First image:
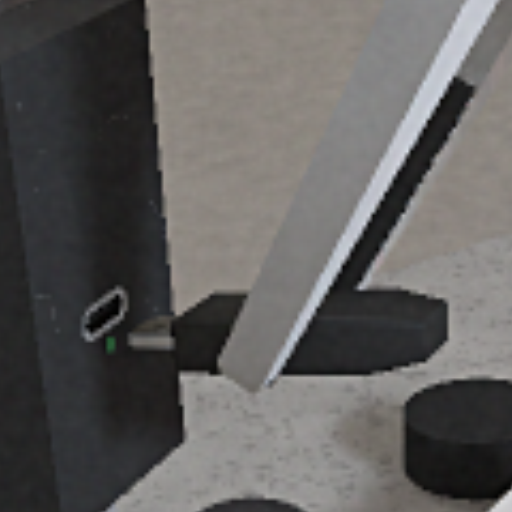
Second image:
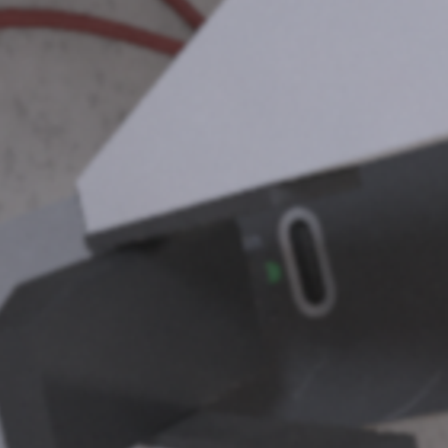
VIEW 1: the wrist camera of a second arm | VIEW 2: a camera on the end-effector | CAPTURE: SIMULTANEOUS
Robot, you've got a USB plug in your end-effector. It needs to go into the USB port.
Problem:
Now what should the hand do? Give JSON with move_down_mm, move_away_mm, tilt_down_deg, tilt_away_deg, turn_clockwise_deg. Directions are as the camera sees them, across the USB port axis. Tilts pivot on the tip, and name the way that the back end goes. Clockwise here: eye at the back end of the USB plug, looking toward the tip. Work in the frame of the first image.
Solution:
{"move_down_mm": -1.7, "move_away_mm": -1.5, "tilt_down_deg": 8, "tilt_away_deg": -5, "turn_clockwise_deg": -8}
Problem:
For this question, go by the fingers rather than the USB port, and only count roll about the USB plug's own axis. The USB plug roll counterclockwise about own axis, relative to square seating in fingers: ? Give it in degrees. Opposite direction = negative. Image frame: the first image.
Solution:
-4
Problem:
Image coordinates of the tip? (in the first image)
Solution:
(142, 333)
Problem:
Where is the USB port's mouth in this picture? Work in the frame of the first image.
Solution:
(104, 314)
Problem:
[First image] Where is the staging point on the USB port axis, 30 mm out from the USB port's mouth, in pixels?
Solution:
(322, 344)
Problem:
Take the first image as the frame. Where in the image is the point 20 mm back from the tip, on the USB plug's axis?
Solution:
(295, 331)
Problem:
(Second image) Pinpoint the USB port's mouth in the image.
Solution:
(307, 262)
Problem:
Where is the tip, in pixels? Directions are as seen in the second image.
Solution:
(259, 278)
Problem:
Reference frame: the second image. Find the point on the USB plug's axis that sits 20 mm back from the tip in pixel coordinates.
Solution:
(143, 334)
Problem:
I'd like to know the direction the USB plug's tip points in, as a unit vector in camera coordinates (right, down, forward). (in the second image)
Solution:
[0.54, -0.27, 0.79]
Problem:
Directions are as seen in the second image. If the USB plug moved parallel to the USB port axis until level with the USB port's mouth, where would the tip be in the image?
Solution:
(290, 272)
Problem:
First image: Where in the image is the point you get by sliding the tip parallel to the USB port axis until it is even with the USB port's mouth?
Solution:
(108, 328)
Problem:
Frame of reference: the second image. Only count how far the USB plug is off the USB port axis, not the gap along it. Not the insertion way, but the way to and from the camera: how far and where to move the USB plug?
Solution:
2.1 mm closer to the camera
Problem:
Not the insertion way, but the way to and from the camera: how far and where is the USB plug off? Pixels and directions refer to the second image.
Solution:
2.1 mm too far from the camera
